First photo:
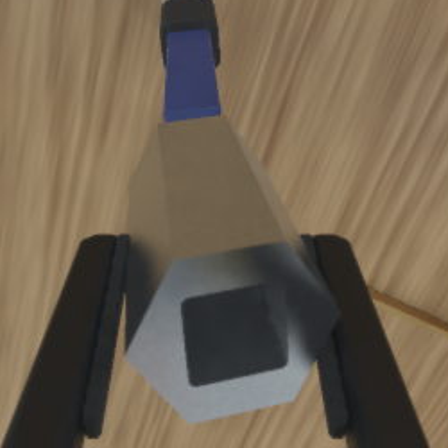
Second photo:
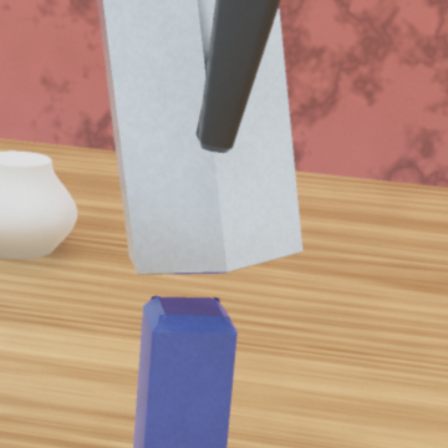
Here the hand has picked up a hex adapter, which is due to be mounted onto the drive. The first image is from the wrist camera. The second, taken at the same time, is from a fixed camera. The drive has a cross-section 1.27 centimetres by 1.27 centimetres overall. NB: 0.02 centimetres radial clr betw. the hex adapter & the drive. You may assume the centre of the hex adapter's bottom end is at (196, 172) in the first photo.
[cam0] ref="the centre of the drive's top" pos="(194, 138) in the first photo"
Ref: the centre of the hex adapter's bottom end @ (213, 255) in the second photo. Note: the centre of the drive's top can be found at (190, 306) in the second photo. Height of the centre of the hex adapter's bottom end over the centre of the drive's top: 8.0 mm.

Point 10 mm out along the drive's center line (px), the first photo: (196, 167)
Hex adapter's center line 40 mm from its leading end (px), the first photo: (236, 333)
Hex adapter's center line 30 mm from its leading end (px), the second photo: (190, 50)
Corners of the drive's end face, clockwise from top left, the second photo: (151, 294), (218, 296), (231, 318), (160, 316)
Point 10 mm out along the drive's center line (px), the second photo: (195, 241)
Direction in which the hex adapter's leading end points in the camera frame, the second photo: [0.12, 0.97, 0.22]
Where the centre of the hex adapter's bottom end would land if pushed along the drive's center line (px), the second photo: (209, 307)
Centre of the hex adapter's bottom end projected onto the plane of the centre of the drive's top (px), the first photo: (195, 148)

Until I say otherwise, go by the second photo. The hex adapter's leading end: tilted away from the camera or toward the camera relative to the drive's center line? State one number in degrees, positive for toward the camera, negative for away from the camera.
+5

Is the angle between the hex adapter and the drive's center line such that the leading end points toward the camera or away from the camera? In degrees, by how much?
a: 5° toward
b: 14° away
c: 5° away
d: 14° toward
a

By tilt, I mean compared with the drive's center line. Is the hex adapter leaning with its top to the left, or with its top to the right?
Top to the left

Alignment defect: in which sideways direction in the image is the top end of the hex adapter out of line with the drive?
Left

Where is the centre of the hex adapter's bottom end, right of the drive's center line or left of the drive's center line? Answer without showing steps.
Right

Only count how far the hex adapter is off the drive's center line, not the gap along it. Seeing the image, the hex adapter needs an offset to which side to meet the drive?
The left

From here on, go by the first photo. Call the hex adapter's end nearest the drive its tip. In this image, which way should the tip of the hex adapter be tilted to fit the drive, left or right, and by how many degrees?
Right, 6 degrees

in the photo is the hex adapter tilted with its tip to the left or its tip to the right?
left

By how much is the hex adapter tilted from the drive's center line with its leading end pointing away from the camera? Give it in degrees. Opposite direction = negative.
+10

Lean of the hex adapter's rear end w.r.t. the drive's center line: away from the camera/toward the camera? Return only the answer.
Toward
